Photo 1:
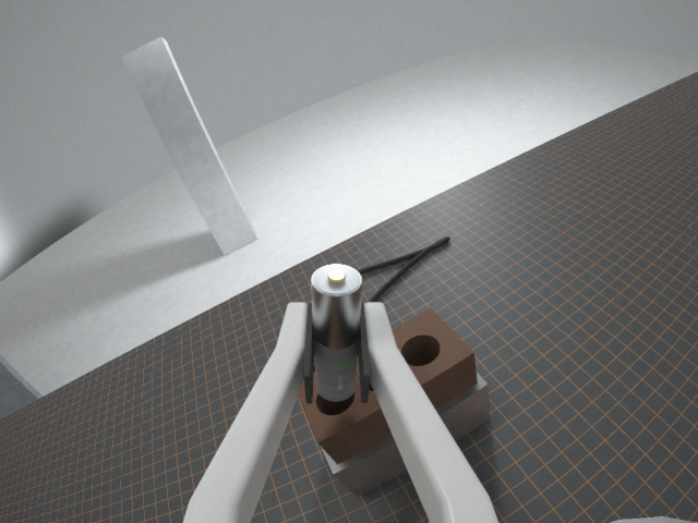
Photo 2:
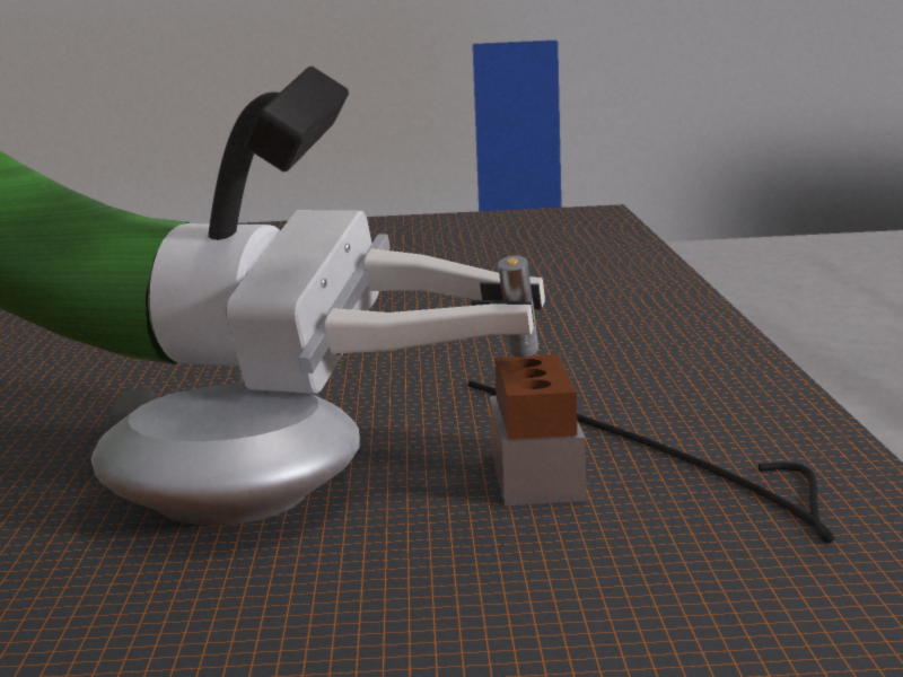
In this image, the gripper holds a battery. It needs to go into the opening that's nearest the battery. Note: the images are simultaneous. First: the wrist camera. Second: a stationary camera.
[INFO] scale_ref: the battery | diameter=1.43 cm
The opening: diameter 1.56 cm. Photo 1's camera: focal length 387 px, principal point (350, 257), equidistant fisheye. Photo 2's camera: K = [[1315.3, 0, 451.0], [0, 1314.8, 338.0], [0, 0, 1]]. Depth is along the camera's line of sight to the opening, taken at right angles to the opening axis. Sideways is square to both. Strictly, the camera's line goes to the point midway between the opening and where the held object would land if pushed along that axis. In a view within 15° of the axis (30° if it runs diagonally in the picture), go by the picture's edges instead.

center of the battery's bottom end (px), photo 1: (335, 385)
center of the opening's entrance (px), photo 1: (335, 397)
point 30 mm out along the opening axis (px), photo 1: (304, 349)
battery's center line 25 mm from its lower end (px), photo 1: (336, 340)
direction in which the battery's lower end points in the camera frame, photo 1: [-0.03, 0.82, 0.58]
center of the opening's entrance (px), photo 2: (526, 362)
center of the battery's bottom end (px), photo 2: (524, 349)
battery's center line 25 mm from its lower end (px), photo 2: (518, 307)
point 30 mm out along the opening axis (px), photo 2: (524, 304)
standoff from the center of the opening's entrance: 7.5 mm
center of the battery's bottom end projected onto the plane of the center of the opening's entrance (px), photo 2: (524, 364)
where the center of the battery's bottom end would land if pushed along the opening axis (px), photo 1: (342, 396)

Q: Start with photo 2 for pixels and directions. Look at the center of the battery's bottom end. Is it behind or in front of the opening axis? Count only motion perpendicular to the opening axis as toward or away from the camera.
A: in front

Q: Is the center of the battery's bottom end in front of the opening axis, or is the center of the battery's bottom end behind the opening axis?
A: in front

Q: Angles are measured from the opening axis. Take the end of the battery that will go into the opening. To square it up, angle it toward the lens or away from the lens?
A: Toward the lens

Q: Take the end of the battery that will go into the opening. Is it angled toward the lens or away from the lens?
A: Away from the lens
